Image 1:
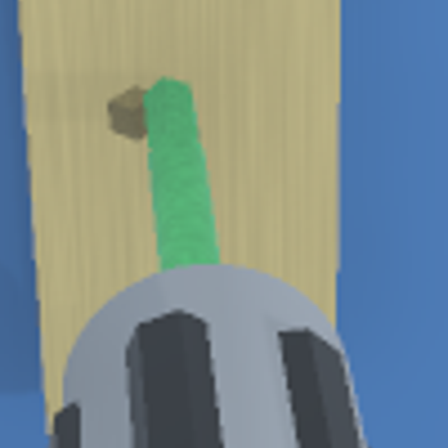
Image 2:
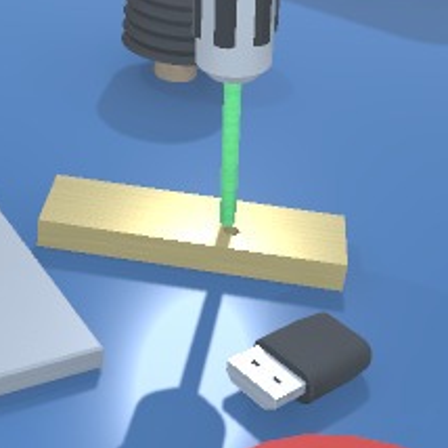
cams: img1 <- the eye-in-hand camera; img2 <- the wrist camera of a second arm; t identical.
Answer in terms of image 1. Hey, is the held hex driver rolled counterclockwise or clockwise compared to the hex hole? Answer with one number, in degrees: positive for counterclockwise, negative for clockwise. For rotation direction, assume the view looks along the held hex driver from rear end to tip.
10
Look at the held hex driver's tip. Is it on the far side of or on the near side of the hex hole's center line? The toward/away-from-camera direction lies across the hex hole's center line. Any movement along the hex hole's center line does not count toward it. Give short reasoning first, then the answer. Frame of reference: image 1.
Image 1: tip at (169,100), hex hole at (135,113)
Image 2: tip at (227,222), hex hole at (231,230)
Let g be the gap along the axis, d the offset away from image 1's camera, and s the offset to the right in image 1
s ≈ 2.5 mm
In image 1 it looks -0.5 mm out along the axis: 0.49 g + 0.87 d - 0.01 s = -0.5
In image 2 it looks 1.7 mm out along the axis: 0.85 g + 0.08 d + 0.52 s = 1.7
Solving: g = 0.6 mm, d = -0.9 mm
=> Near side
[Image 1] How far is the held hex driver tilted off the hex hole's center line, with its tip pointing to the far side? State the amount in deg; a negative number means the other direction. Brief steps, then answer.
If it were straight, the held hex driver would be seen about 29° from end-on
It's seen about 23° from end-on
Its rear end leans 29 - 23 = 6° to the near side, so its tip points to the far side
=> 6
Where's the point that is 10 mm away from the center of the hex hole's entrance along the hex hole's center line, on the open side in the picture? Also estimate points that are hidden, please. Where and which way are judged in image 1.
(147,185)
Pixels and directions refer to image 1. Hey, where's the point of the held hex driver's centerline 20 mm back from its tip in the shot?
(184,223)
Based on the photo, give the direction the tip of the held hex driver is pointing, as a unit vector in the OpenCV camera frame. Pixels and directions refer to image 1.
[-0.05, -0.58, 0.81]
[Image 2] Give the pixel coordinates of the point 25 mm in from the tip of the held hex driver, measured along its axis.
(231,132)
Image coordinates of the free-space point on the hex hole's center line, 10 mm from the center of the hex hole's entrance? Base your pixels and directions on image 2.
(237,195)
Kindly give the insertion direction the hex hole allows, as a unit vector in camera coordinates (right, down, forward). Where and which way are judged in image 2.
[-0.09, 0.86, 0.50]
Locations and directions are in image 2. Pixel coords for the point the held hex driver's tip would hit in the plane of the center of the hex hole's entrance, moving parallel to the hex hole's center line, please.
(227,224)
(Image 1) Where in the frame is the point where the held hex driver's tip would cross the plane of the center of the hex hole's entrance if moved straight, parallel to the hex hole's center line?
(168,96)
